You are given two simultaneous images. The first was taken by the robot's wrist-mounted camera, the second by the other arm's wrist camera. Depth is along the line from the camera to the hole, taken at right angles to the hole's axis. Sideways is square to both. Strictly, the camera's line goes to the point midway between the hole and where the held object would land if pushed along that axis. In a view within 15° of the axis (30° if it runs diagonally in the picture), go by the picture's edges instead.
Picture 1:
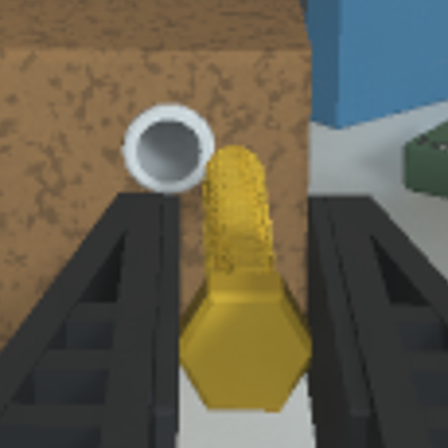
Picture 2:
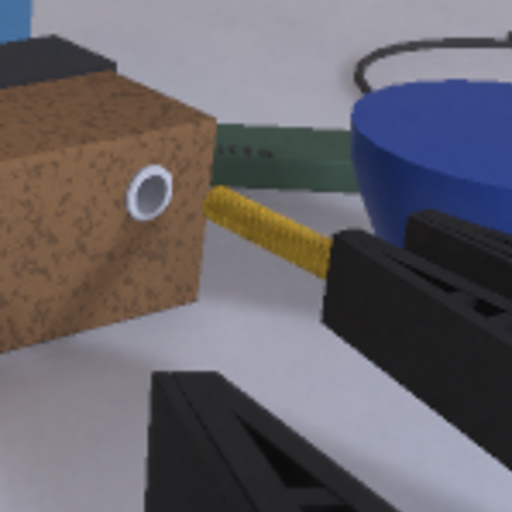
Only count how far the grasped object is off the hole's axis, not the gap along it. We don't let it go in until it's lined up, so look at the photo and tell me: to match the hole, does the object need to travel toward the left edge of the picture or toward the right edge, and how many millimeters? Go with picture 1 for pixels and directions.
Toward the left edge, 6 mm
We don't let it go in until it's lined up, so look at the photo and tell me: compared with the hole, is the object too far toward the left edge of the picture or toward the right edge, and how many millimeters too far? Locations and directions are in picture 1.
Toward the right edge, 6 mm
